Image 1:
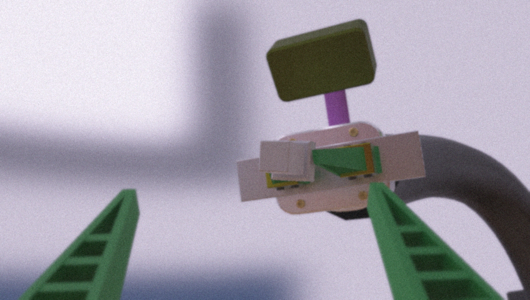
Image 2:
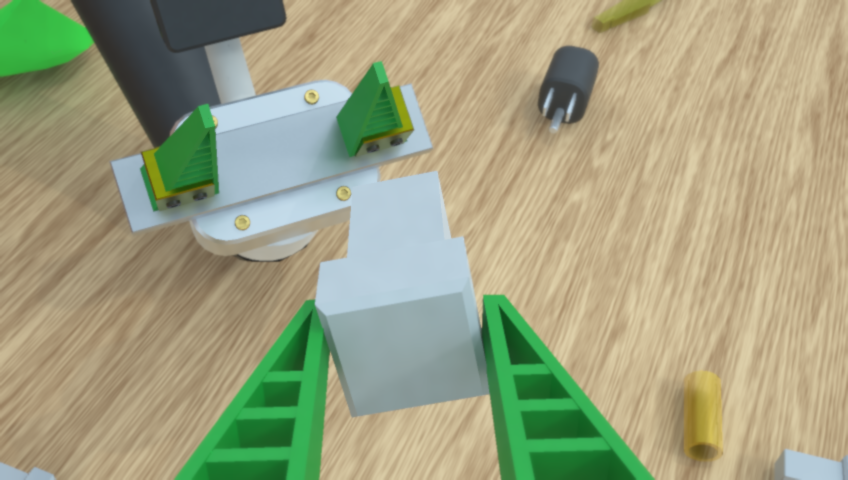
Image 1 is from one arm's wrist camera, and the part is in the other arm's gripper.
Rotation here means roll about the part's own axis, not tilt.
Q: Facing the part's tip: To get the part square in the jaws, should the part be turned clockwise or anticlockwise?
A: Anticlockwise
